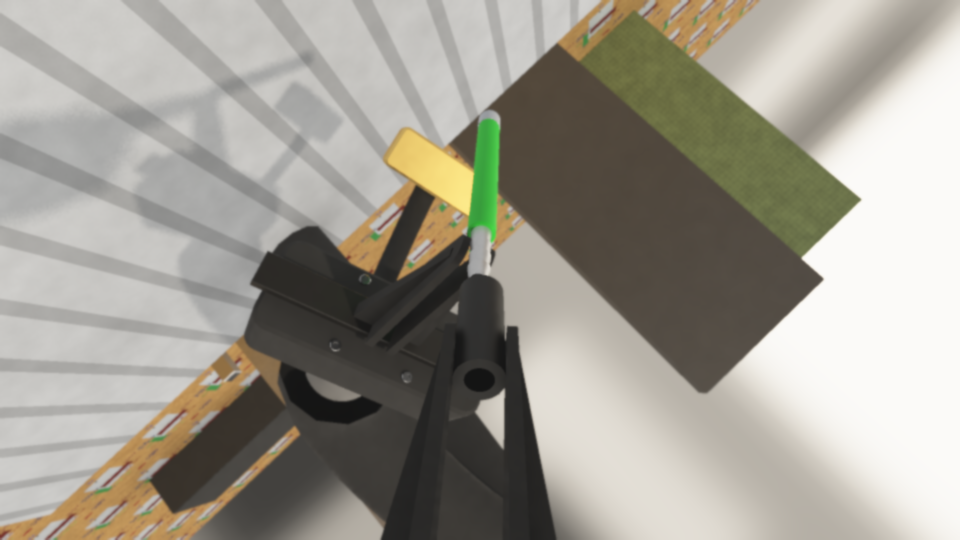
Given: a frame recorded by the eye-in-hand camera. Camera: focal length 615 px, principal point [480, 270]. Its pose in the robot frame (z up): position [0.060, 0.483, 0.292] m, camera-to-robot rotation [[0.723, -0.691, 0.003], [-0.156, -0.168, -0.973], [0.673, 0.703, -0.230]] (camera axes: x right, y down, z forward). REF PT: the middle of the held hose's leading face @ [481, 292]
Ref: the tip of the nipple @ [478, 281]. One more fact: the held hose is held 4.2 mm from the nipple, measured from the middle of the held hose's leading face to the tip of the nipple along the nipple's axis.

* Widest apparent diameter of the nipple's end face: 19 px
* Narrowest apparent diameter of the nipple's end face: 15 px
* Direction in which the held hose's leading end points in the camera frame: [0.01, -0.52, 0.85]
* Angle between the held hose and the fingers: 3°
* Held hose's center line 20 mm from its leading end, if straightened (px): [478, 340]
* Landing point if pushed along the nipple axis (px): [481, 284]

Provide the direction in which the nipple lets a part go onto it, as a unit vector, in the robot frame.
[0.41, -0.72, -0.55]

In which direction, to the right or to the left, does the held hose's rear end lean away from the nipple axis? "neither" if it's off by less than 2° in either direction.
neither

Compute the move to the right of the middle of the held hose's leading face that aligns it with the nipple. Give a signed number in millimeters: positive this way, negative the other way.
-1.1

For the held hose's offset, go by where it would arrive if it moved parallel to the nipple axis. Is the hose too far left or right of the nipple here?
right

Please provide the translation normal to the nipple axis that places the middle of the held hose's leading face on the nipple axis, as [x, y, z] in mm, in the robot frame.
[-0.2, 0.8, -1.2]

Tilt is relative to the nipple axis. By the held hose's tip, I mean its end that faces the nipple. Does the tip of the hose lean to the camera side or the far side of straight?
It leans to the far side, by 2°.

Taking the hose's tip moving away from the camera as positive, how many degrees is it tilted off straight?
2°

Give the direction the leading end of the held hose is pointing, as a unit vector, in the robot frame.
[0.37, -0.75, -0.55]
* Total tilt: 3°
